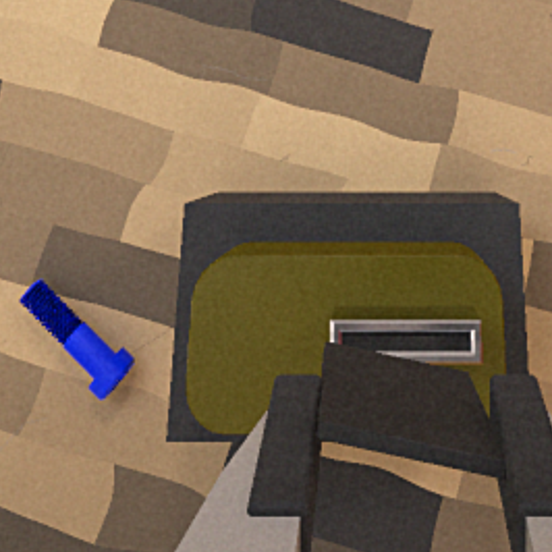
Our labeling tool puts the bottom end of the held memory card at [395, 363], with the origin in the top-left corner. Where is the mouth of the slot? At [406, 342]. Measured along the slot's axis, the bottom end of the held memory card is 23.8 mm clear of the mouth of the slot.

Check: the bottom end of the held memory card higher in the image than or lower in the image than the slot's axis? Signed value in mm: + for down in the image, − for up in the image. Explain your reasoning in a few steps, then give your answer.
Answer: Leading end at [395, 363], slot at [406, 342]
Gap along the axis ≈ 23.8 mm
Pushed straight in, it lands at [393, 328]
Its miss has a component of 13.6 px up in the image
Scale that way ≈ 5.86 px/mm
Offset = 13.6 / 5.86 = 2.3 mm
So: -2.3
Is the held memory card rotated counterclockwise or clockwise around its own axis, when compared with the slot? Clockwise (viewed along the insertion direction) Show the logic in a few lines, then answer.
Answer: Across its leading end, its midline runs from [324, 347] to [466, 378]
Matched to the slot, that would run from [322, 364] to [467, 362]
So it's rolled about 12° clockwise
So: Clockwise
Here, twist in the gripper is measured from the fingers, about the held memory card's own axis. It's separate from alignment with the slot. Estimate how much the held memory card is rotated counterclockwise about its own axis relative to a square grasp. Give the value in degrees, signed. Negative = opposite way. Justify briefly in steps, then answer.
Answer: Across its leading end, its midline runs from [324, 347] to [466, 378]
Square in the fingers, that would run from [322, 364] to [467, 362]
So it's rolled about 12° clockwise
So: -12
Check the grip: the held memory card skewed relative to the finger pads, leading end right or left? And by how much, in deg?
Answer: 3° left
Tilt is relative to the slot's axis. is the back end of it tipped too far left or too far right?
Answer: right
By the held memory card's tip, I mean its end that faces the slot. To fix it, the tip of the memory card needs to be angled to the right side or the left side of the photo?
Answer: It needs to be angled to the right side.
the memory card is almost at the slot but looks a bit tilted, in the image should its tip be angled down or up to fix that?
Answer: its tip should be angled down.
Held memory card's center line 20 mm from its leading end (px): [405, 411]
